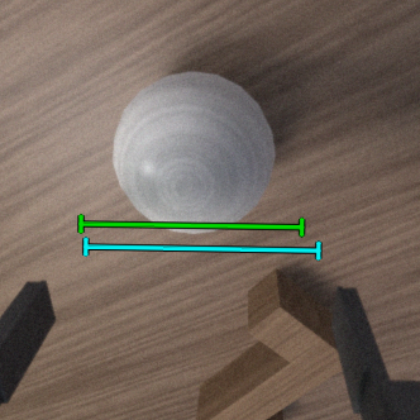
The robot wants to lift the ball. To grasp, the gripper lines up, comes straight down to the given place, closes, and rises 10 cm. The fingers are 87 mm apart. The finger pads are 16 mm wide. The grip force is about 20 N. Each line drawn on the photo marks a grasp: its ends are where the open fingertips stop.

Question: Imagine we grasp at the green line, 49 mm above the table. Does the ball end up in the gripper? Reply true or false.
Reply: false
